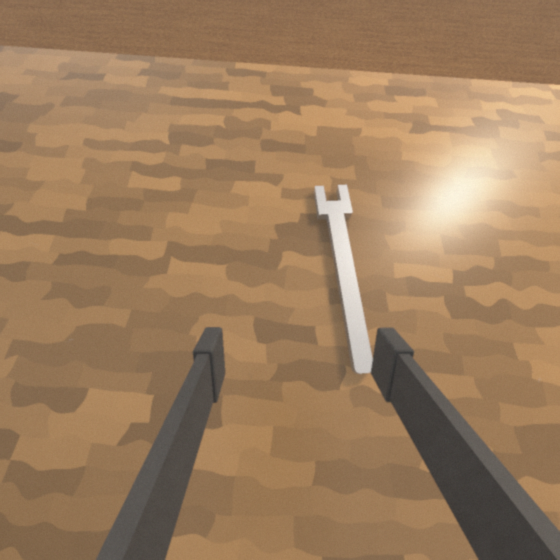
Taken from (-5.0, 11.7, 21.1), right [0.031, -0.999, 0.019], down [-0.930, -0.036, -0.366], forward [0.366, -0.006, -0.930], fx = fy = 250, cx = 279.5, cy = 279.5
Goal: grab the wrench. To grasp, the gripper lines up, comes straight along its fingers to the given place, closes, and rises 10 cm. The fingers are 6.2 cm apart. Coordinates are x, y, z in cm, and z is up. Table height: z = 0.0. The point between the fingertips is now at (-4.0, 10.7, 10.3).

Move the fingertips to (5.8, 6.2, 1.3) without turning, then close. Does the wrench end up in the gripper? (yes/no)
yes
